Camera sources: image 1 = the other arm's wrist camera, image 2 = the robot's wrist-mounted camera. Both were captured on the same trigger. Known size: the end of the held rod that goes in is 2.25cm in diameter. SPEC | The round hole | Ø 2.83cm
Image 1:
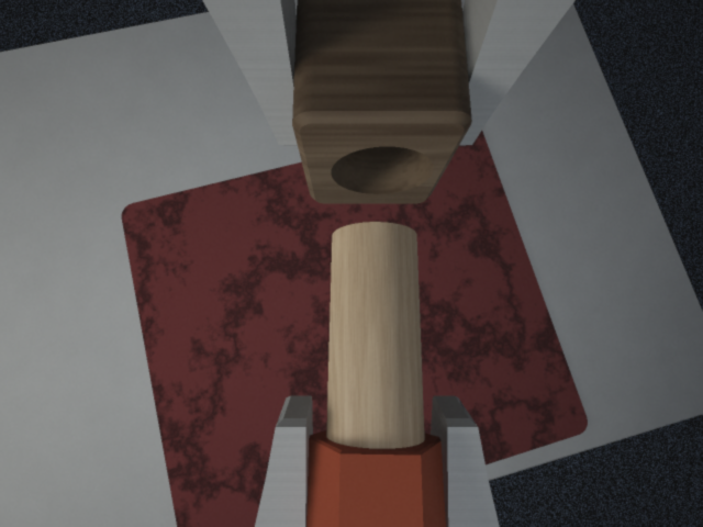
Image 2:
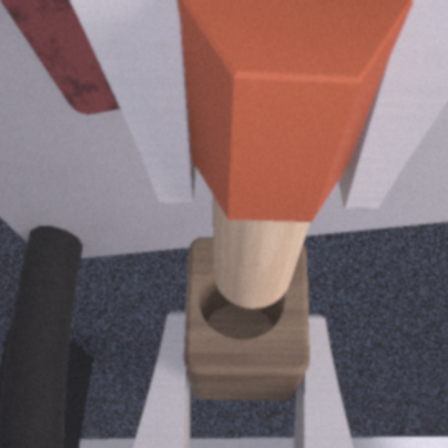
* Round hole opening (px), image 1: (381, 173)
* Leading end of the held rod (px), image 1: (374, 237)
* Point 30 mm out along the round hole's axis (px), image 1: (384, 279)
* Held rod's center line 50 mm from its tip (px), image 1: (375, 442)
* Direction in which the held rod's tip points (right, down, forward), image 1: [0.02, -0.97, 0.26]
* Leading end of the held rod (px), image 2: (252, 271)
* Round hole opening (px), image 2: (241, 299)
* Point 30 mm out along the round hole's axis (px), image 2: (245, 251)
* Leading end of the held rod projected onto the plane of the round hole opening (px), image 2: (249, 299)
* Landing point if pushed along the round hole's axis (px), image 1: (373, 173)
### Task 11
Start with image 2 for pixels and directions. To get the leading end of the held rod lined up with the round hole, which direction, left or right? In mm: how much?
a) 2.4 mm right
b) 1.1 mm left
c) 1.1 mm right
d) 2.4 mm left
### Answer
d
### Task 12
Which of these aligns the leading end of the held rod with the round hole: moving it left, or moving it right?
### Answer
Left
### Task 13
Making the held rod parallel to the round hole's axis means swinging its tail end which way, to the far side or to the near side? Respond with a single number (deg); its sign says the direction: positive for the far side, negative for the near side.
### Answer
2.2
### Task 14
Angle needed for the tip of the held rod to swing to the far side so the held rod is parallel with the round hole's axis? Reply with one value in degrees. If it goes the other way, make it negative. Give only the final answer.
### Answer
-2.2
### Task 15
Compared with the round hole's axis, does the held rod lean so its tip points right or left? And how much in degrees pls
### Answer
Left, 1.0°
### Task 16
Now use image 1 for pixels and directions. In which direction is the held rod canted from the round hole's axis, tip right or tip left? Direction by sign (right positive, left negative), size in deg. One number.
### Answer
0.7
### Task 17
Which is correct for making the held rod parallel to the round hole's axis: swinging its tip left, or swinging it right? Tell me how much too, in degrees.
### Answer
Left, 0.7°
